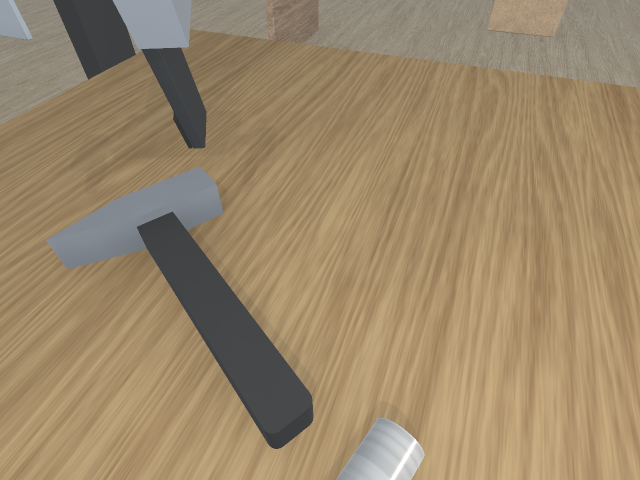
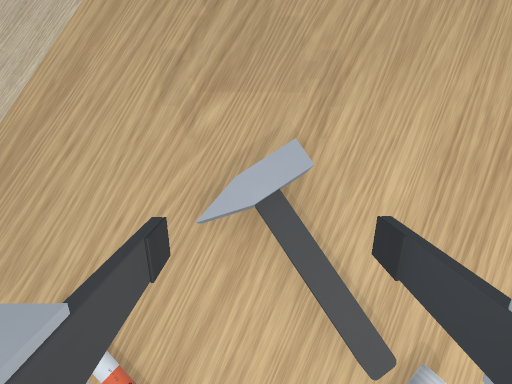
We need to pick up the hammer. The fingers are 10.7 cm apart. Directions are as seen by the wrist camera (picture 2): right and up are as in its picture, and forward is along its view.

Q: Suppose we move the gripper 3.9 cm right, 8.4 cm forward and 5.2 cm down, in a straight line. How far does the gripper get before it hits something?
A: All the way
